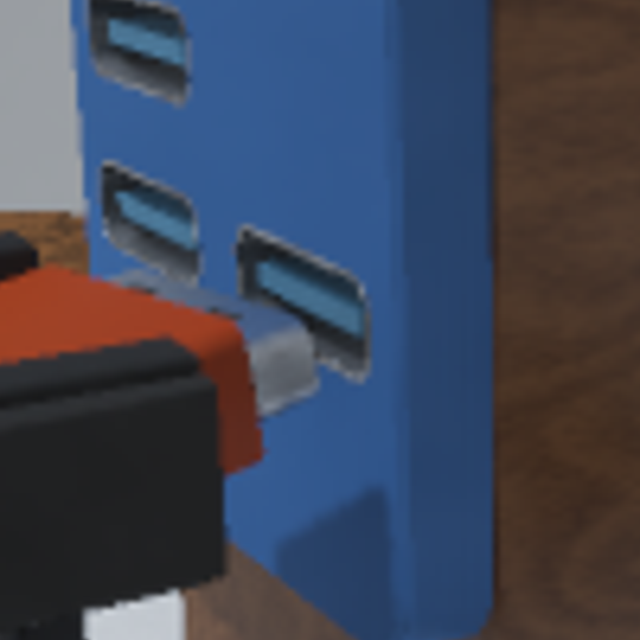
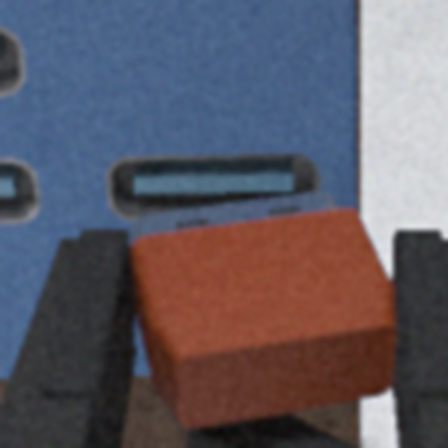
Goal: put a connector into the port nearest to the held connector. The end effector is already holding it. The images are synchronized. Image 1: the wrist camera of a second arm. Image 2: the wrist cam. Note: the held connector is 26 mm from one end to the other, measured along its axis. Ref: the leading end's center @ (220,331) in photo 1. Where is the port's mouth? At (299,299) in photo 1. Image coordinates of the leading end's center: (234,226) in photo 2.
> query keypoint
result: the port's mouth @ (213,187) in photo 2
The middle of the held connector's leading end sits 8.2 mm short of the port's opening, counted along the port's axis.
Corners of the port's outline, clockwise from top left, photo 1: (236,225), (366,286), (369,382), (241,311)
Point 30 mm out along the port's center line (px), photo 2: (198,325)
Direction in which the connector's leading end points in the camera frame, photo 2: [-0.24, -0.57, 0.79]
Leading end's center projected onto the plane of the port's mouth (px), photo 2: (236,192)
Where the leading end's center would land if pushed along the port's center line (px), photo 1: (314,316)
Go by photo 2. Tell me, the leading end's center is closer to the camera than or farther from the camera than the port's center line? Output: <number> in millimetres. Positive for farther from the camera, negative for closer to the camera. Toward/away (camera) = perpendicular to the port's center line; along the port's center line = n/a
0
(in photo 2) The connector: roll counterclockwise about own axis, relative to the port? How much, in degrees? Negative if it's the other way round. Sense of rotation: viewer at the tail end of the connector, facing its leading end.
-1.2
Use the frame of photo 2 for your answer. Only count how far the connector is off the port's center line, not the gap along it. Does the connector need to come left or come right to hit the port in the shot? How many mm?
Left, 3 mm
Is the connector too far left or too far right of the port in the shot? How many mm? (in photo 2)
Right, 3 mm
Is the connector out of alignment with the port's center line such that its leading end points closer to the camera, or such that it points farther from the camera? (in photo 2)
Closer
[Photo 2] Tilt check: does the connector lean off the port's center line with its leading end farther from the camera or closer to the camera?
Closer
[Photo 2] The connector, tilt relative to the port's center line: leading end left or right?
Left
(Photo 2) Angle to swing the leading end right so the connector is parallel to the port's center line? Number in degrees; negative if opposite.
+14.9
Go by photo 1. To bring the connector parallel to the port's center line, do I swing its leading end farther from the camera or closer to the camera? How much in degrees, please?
11.3° closer
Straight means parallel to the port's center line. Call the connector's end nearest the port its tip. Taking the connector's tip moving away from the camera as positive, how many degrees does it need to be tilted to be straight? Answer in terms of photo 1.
-11.3°
